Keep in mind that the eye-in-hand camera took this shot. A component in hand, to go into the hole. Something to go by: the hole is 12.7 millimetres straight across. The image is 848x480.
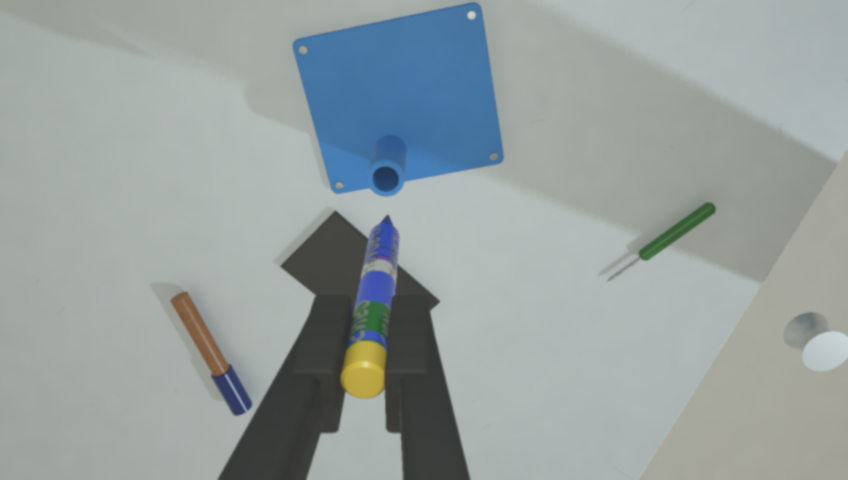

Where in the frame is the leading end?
(387, 215)
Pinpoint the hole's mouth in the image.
(385, 179)
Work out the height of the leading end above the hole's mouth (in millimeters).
38.8 mm
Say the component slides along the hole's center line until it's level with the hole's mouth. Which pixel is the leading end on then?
(392, 184)
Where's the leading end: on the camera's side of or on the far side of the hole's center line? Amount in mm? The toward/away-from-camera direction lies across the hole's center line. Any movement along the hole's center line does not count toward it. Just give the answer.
Far side, 2.2 mm
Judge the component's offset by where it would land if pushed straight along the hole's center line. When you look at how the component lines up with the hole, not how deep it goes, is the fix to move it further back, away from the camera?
No
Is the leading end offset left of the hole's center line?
No
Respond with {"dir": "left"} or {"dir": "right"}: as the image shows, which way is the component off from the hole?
{"dir": "right"}
